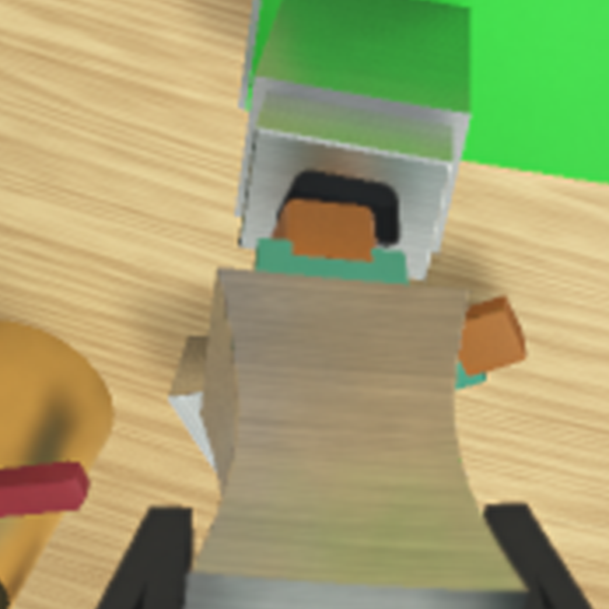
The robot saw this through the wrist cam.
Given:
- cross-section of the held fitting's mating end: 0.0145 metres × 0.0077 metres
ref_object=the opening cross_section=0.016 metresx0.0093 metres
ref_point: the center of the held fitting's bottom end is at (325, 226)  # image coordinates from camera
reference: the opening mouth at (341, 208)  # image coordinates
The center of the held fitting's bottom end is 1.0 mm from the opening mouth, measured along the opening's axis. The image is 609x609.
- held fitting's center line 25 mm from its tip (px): (330, 345)
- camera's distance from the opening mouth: 16.5 cm
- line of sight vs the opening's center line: 32°
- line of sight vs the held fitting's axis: 34°
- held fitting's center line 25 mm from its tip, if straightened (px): (302, 341)
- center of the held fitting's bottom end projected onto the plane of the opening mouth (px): (326, 222)

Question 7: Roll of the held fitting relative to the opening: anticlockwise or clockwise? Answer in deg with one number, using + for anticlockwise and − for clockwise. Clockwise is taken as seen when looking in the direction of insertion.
+1

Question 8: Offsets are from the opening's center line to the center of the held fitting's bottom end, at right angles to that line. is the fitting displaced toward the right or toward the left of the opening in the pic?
toward the left

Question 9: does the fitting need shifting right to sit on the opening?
yes

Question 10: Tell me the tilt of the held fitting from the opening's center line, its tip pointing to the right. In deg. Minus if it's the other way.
-7

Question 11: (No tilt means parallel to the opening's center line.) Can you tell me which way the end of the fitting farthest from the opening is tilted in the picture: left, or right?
Right

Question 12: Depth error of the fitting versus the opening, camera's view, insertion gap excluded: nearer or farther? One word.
farther

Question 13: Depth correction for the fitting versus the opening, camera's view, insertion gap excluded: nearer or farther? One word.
nearer
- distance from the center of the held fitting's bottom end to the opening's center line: 3.0 mm
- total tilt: 7°
